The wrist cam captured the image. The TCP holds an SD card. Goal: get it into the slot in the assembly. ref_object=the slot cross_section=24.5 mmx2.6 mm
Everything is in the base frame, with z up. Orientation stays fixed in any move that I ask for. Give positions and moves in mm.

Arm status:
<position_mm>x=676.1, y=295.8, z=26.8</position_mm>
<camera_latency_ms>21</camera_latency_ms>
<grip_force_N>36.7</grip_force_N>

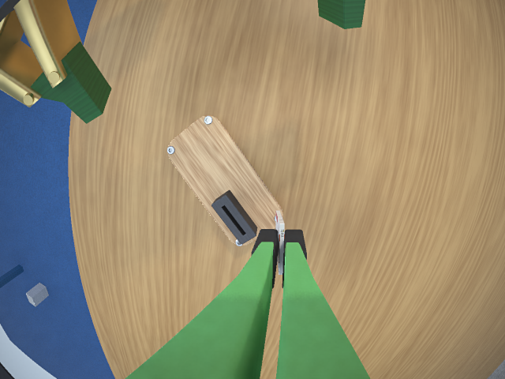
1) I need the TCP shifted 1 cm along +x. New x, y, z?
x=686.1, y=295.8, z=26.8

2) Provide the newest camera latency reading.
21 ms
